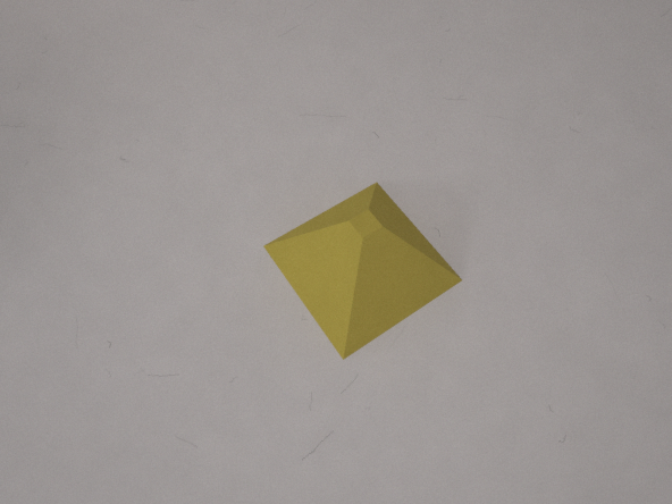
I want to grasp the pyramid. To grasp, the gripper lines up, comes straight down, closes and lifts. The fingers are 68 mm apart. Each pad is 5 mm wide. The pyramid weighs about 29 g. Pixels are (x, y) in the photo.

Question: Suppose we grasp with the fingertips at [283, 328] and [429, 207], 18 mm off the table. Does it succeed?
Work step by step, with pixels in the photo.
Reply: Way in: clear.
The fingers overlap it by 10 mm from their tips.
They meet a corner or a slope.
That's too steep for friction to hold.
Answer: No.
